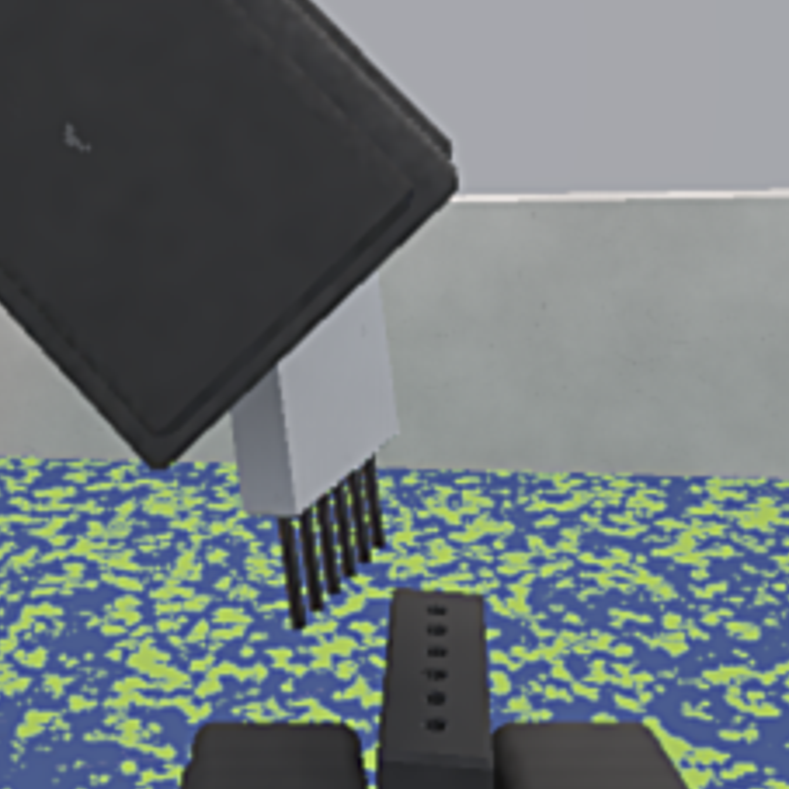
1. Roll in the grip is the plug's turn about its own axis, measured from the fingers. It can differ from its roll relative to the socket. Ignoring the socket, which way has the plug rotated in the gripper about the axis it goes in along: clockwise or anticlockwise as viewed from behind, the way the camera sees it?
clockwise
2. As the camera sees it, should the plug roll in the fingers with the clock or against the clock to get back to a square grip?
against the clock
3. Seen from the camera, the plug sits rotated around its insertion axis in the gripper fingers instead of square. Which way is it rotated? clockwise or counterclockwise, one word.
clockwise
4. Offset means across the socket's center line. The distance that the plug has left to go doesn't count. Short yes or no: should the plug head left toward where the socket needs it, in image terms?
No
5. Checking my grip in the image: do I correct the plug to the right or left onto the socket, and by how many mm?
Right, 6 mm
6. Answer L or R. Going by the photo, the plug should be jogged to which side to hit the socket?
R
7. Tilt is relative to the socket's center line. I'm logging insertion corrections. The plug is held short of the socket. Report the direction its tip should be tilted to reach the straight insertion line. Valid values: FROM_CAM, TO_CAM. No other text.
FROM_CAM
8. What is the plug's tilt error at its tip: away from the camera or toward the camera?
The tip is off by 5° toward the camera.
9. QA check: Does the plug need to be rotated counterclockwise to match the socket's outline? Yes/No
Yes
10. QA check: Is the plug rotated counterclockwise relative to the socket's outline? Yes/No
No
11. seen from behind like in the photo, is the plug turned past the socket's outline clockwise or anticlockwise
clockwise
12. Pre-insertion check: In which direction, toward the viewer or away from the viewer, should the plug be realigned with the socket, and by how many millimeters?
Toward the viewer, 3 mm
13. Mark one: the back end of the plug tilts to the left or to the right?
left
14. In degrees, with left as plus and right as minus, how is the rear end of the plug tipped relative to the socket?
+7°
